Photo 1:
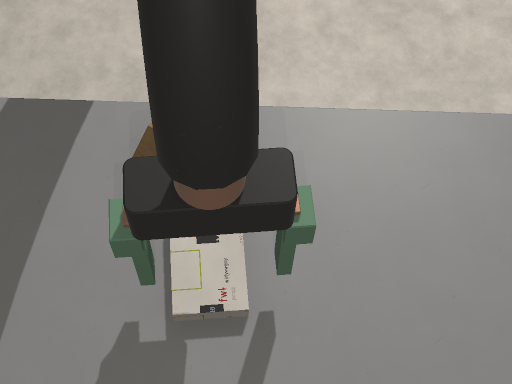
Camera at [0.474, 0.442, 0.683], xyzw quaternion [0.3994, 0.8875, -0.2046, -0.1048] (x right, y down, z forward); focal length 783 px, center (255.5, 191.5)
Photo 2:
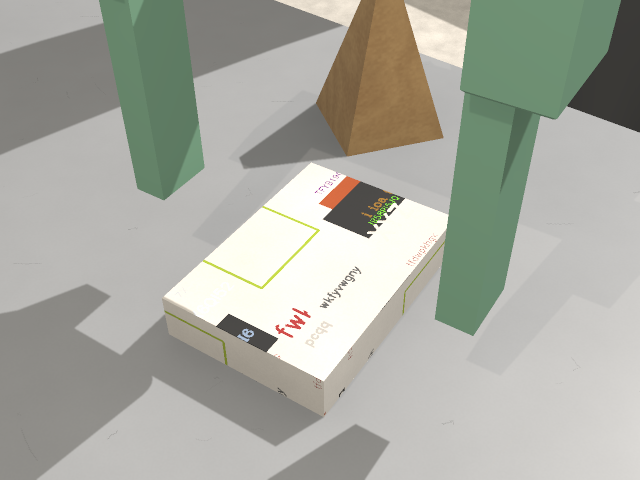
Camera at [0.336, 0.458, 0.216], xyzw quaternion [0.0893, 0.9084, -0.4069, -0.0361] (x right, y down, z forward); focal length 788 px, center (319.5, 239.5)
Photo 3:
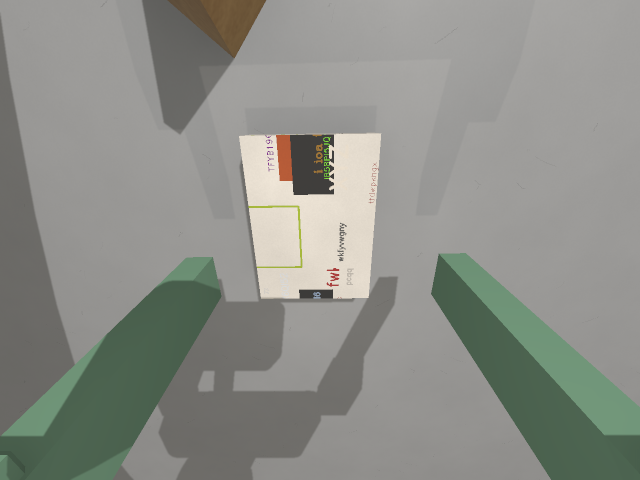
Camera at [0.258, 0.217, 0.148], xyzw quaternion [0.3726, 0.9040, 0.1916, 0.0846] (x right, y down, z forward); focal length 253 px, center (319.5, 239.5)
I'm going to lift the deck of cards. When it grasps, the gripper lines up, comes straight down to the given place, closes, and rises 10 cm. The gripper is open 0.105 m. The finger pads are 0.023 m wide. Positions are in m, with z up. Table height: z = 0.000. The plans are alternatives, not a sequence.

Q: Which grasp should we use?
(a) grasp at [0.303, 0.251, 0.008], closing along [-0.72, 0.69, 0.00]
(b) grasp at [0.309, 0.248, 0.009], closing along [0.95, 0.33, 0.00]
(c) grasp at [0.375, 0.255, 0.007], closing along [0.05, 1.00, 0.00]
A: (a)

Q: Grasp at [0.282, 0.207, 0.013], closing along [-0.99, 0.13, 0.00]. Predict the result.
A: It slips out as the fingers close.

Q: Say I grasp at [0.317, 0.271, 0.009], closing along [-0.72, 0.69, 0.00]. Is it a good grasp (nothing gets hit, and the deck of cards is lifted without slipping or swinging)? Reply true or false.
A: true
